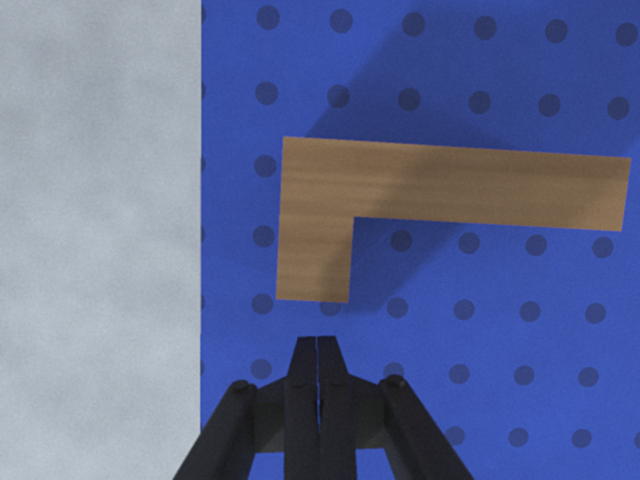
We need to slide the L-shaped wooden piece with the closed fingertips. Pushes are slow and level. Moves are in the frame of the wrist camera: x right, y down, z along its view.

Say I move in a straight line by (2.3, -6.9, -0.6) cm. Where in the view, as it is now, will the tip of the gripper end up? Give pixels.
(380, 167)

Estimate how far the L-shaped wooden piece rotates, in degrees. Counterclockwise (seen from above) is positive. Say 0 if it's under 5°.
-29
